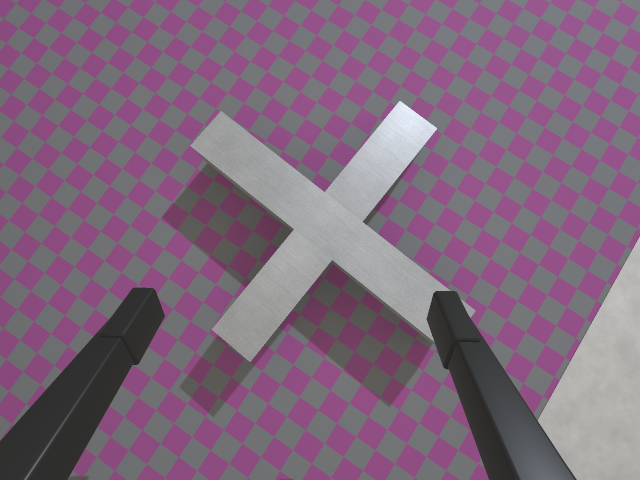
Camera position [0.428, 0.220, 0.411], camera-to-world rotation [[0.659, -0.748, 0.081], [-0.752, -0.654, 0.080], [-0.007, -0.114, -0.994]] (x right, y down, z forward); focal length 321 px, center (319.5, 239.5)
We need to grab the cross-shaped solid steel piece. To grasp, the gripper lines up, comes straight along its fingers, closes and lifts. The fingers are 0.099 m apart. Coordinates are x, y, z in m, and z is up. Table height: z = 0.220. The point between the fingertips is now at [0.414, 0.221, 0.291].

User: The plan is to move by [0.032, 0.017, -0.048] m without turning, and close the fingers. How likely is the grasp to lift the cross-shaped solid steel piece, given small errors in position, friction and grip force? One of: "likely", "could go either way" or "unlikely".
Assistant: unlikely
